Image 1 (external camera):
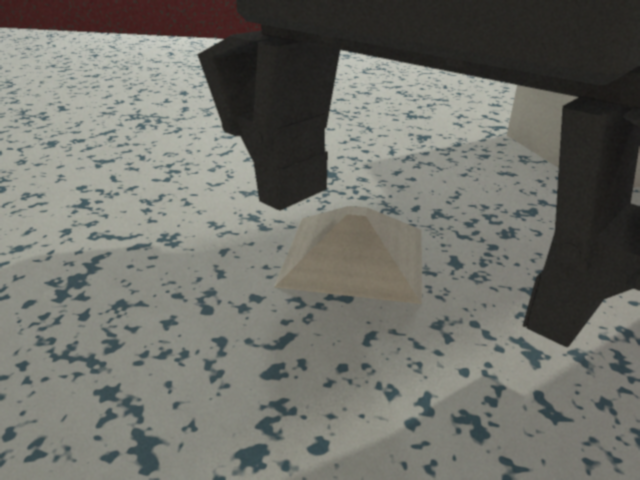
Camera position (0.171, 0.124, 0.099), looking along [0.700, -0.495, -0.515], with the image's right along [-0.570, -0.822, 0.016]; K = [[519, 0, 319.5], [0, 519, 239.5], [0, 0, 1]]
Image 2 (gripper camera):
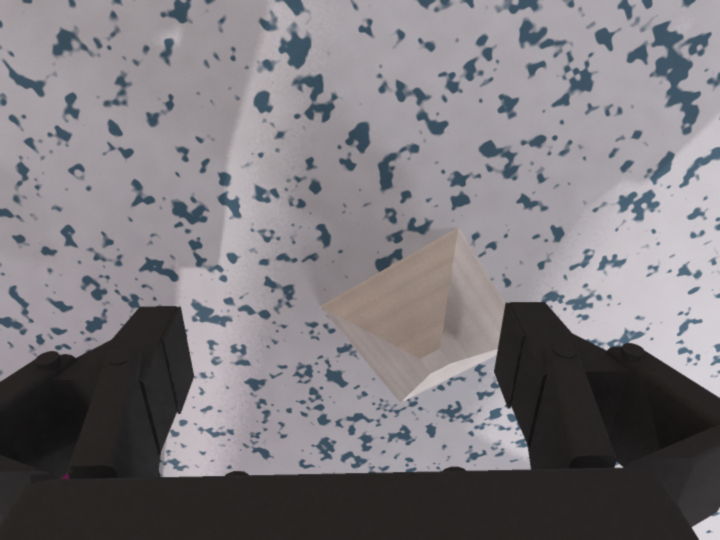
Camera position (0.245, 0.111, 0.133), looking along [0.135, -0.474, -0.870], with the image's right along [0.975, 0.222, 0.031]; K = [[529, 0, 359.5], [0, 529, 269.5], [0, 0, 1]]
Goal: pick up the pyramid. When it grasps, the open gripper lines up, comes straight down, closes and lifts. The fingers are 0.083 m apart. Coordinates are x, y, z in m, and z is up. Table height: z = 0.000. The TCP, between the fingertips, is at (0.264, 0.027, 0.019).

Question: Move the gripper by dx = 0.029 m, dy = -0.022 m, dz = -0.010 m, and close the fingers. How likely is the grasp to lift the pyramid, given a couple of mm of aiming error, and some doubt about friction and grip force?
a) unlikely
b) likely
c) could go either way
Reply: a

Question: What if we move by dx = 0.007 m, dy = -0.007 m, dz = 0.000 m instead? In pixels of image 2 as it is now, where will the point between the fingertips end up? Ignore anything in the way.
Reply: (362, 365)

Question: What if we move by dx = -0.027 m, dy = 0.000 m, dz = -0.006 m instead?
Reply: (246, 310)

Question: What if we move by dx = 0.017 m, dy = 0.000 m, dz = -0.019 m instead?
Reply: (398, 311)

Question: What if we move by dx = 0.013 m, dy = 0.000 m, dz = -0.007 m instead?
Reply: (389, 333)

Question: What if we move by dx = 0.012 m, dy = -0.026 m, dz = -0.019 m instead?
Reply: (365, 373)
